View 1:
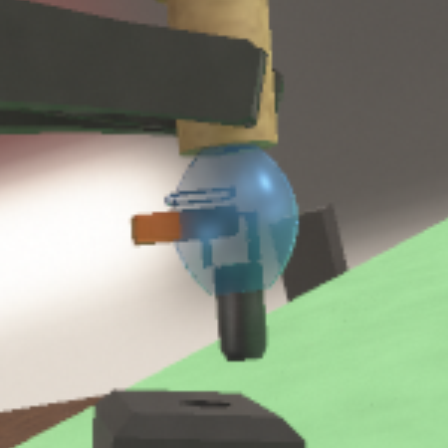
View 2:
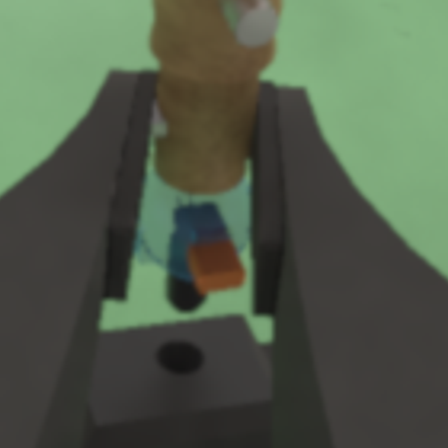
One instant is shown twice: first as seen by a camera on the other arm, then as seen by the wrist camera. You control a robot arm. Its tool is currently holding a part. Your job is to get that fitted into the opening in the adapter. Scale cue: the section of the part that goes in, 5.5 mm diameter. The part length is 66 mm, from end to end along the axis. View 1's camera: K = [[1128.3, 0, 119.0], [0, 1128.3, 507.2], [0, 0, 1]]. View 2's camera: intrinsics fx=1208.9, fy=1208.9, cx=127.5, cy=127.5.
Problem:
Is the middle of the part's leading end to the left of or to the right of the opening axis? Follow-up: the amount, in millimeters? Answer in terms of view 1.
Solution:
4 mm right
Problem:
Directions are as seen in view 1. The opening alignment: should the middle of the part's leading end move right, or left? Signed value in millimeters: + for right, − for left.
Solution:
-4
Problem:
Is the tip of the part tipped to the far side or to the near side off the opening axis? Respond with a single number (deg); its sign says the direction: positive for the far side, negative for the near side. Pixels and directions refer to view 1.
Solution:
-1
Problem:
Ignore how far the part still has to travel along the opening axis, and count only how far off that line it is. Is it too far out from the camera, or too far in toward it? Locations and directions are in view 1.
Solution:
Too far in toward the camera, 1 mm.
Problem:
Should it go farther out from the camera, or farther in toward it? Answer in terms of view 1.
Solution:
Farther out from the camera, 1 mm.
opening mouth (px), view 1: [204, 403]
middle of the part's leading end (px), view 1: [244, 359]
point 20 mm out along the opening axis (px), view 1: [214, 227]
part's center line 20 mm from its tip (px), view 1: [230, 179]
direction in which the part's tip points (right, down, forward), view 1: [0.10, 0.98, 0.18]
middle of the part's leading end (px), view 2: [185, 301]
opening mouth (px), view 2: [180, 357]
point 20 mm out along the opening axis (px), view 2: [193, 228]
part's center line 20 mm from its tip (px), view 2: [197, 184]
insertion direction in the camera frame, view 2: [-0.06, 0.85, 0.52]
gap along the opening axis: 5 mm
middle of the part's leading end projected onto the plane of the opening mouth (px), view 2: [181, 334]
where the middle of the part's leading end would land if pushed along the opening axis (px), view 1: [241, 406]
